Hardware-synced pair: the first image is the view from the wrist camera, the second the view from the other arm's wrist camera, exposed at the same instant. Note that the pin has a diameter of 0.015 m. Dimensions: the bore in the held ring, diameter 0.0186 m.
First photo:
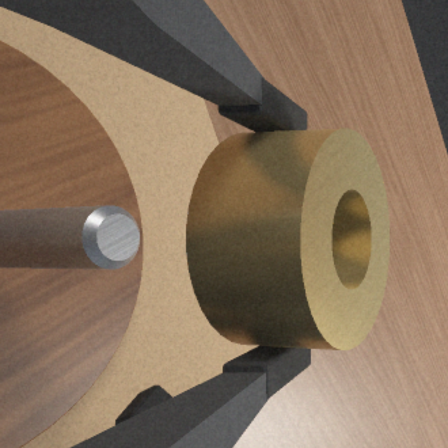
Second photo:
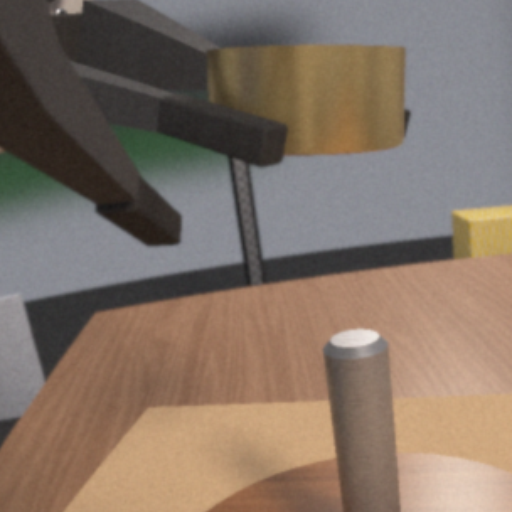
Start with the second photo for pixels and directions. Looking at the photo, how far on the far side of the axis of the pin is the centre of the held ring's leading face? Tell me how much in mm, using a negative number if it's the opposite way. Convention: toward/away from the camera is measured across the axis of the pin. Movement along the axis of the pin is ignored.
2.9
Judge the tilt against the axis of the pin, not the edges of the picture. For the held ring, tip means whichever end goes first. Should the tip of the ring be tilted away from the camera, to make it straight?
No
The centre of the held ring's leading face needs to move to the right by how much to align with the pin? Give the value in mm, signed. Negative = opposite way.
5.4
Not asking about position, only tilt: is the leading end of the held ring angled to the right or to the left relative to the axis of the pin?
Left
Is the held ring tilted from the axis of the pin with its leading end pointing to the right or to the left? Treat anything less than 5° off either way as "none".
Left
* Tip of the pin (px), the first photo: (118, 237)
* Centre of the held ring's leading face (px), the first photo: (255, 238)
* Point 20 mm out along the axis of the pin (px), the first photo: (183, 236)
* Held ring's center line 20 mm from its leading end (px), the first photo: (351, 239)
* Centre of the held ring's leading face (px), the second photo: (306, 140)
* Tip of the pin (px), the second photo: (354, 337)
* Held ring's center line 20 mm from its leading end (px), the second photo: (305, 48)
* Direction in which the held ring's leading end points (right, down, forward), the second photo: [0.00, 0.87, 0.50]
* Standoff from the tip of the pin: 44.6 mm
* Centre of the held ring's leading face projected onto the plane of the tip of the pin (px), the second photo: (330, 336)
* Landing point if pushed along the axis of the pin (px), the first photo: (94, 240)
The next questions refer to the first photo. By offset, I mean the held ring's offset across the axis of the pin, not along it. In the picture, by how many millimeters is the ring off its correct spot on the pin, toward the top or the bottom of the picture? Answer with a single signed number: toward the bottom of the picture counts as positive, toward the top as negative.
+0.7 mm
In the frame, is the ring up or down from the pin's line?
It's down from the line in the frame.
